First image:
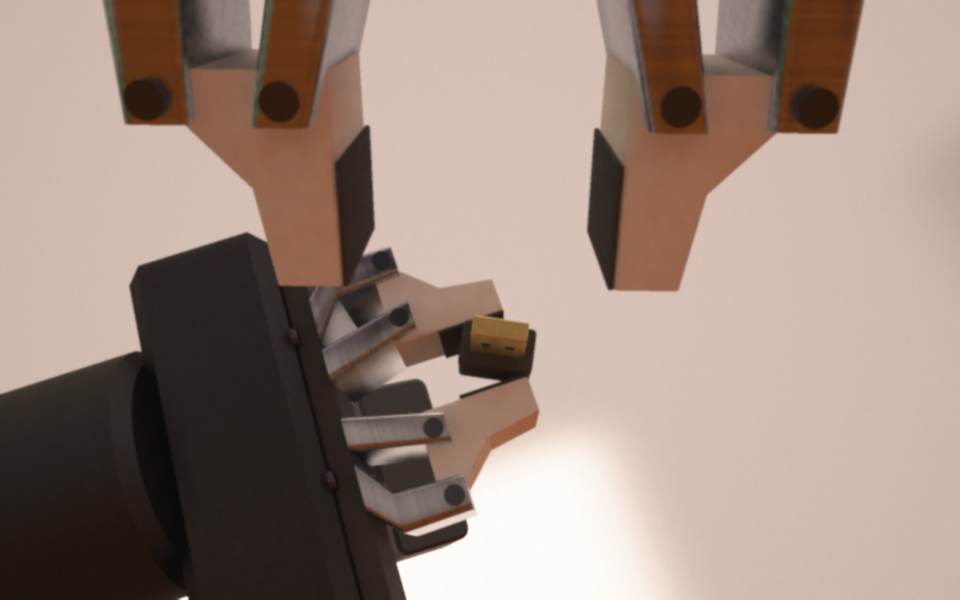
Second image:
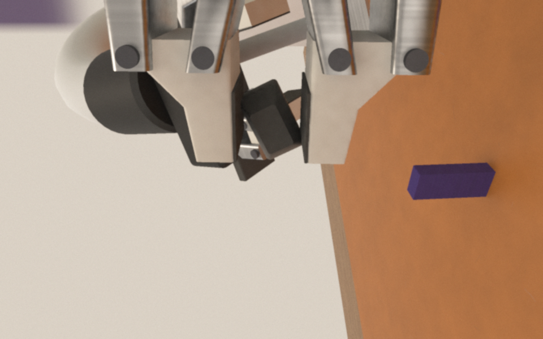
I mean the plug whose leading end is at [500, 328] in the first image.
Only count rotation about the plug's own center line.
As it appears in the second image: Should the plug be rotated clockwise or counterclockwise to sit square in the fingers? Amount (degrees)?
27° clockwise

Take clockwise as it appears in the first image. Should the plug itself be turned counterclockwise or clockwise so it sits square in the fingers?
Counterclockwise
